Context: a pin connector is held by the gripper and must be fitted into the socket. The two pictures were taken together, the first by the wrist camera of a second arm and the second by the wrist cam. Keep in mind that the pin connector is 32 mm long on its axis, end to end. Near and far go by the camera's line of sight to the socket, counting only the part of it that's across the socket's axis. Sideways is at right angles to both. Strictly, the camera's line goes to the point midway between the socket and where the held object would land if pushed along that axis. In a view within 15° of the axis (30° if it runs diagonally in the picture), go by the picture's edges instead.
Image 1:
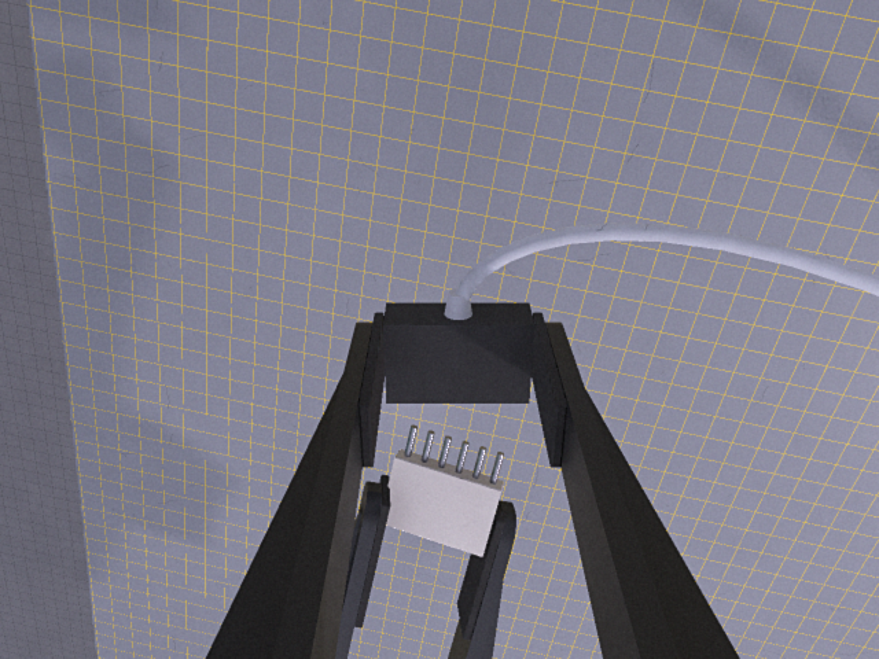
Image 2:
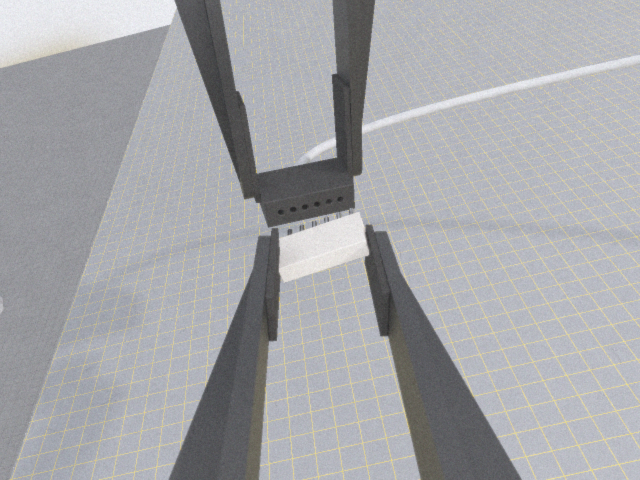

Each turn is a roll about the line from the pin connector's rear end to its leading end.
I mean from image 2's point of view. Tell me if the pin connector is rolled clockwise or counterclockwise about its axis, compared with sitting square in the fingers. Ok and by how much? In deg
counterclockwise, 18 degrees

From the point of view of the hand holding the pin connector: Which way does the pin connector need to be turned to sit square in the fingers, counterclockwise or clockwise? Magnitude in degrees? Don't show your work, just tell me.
clockwise, 18 degrees

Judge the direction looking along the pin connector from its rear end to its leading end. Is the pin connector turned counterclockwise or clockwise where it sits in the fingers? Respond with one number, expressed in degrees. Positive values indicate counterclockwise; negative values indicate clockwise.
+18

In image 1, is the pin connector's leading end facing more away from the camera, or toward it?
toward

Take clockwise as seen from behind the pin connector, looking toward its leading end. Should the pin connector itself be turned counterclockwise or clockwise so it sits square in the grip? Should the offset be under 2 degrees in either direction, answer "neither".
clockwise

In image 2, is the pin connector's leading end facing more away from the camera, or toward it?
away
